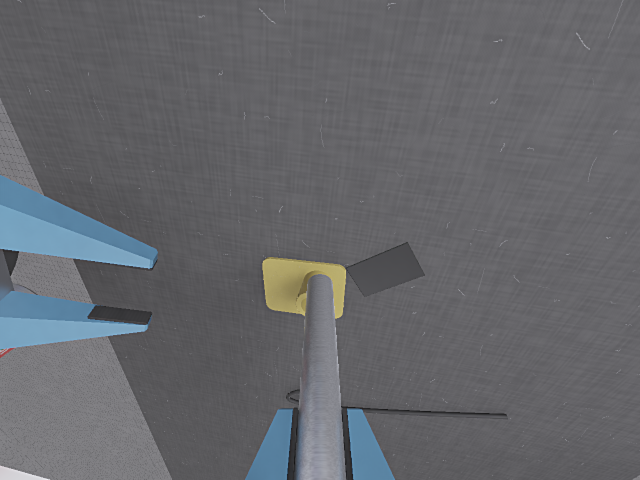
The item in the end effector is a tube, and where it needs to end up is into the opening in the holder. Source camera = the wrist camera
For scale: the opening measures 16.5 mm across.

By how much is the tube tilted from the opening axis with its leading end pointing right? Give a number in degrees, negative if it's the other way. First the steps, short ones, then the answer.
Leading end at [319, 284]
50 mm back along its center line: [319, 353]
If it were straight, that would be at [302, 351]
The difference has a component of 17.3 px right
At about 2.18 px/mm, that's 17.3 / 2.18 = 7.9 mm
Its rear end leans asin(7.9 / 50) = 9° that way, so its leading end points left
Answer: -9
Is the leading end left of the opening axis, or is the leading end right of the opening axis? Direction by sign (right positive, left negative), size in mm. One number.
+1.5
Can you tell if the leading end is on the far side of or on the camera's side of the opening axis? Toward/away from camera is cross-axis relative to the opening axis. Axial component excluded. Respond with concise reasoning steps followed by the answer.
Leading end at [319, 284], opening at [311, 306]
Gap along the axis ≈ 9.7 mm
Pushed straight in, it lands at [322, 275]
Its miss has a component of 32.4 px towards the camera
Scale that way ≈ 1.11 px/mm
Offset = 32.4 / 1.11 = 29.2 mm
Answer: Camera's side
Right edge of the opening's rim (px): [322, 309]
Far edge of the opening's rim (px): [309, 314]
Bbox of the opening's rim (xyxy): [300, 297, 323, 314]
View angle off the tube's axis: 39 deg
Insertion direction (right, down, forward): [0.16, -0.47, 0.87]
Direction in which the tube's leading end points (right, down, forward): [0.00, -0.48, 0.88]
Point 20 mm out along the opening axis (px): [306, 327]
